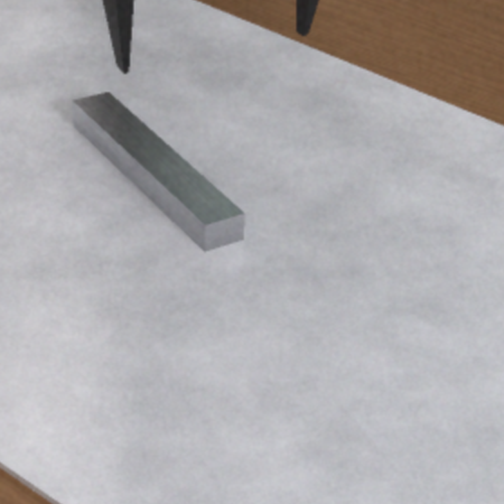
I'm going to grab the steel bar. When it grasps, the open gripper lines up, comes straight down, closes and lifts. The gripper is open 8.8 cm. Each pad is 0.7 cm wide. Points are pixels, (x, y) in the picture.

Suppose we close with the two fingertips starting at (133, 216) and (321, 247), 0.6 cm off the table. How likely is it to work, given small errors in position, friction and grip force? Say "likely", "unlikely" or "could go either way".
unlikely
